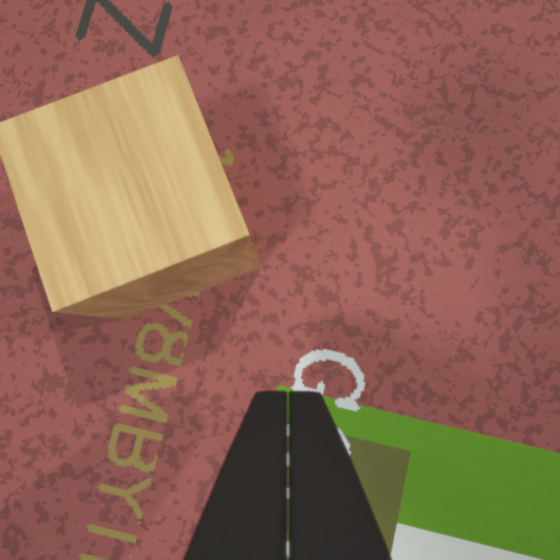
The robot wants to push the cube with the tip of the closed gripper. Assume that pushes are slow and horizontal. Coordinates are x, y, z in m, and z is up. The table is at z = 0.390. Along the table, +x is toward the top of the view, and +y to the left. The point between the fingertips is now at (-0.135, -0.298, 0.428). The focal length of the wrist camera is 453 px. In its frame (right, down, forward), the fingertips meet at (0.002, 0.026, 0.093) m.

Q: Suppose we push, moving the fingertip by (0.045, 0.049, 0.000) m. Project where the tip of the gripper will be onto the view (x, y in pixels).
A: (65, 195)

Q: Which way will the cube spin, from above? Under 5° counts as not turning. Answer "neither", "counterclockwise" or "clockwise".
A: clockwise

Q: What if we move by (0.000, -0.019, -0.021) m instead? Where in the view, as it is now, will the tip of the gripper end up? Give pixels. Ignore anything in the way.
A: (363, 394)

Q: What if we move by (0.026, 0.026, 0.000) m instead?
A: (165, 282)

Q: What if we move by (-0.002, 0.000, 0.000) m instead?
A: (288, 418)

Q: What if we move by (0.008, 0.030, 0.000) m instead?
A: (144, 369)

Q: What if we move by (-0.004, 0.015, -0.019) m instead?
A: (225, 413)

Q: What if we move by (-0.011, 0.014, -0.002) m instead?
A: (222, 461)

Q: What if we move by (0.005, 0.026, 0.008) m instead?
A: (148, 384)
